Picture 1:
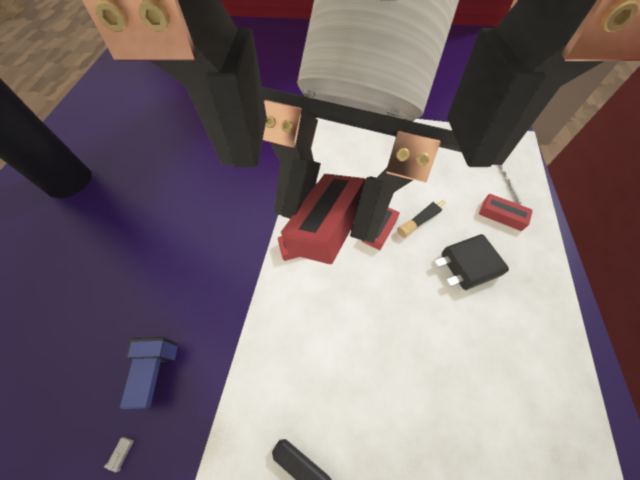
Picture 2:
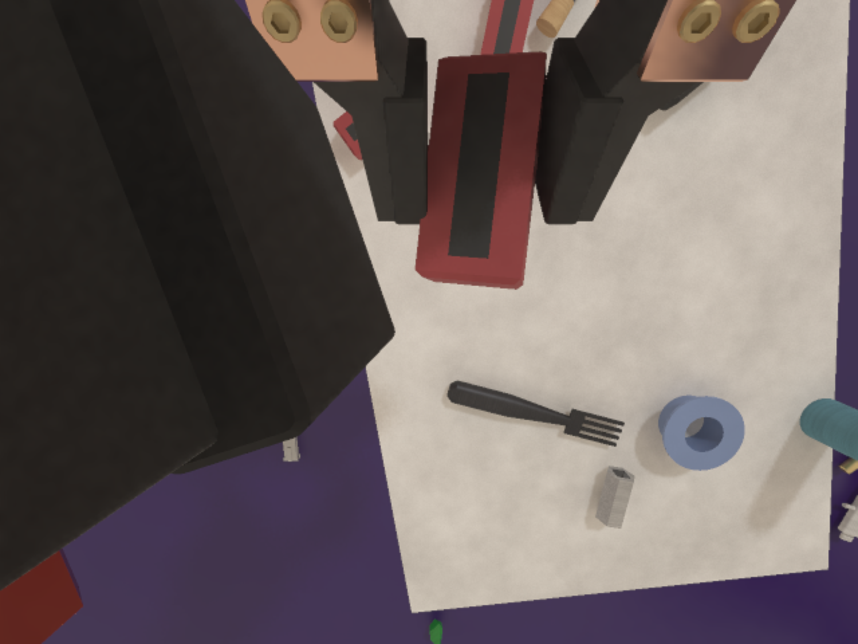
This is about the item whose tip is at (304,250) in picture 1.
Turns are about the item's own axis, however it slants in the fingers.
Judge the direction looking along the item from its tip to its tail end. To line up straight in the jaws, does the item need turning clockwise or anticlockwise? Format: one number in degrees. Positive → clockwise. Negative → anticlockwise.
15
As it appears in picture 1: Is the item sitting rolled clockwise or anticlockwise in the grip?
Anticlockwise
